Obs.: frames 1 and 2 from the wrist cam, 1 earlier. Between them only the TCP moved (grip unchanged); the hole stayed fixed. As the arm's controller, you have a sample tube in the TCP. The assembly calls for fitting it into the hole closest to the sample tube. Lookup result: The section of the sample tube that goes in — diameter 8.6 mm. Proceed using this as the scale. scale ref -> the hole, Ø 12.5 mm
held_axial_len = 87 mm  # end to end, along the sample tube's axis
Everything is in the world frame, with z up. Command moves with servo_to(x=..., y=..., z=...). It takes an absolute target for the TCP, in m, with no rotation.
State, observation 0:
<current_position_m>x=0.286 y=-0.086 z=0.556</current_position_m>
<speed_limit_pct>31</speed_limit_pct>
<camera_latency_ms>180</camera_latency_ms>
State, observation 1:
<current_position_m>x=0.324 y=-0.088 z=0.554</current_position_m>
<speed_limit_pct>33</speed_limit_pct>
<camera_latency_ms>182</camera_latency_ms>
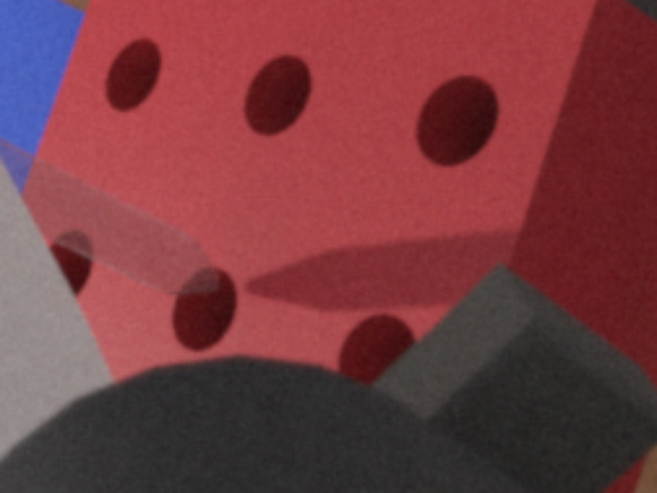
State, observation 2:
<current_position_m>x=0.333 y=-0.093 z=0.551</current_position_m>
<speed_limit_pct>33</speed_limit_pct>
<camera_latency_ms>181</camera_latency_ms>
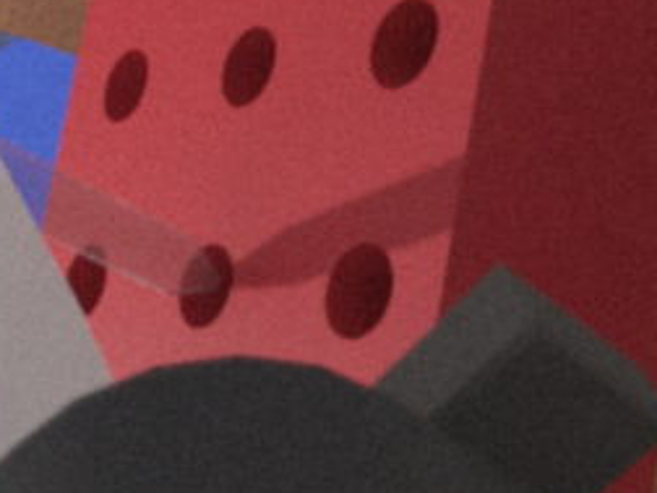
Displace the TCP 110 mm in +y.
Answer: servo_to(x=0.333, y=0.017, z=0.551)
